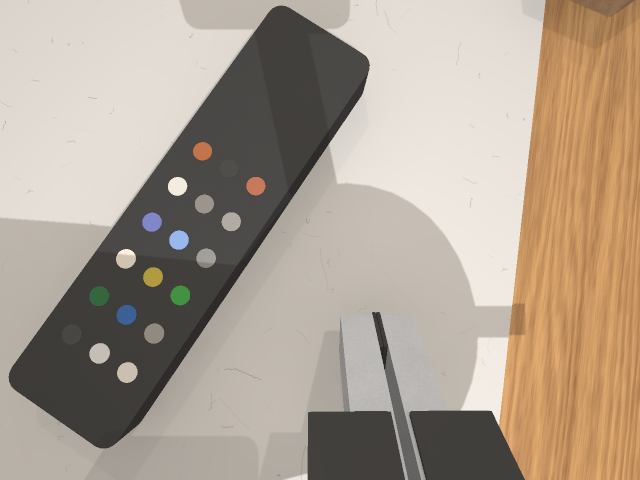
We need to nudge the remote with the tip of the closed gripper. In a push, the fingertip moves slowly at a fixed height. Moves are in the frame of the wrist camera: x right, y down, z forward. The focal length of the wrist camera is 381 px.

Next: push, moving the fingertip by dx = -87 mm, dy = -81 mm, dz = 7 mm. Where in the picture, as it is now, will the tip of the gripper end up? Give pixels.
[148, 119]

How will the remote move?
It slides, and turns counterclockwise by about 35° (seen from above).
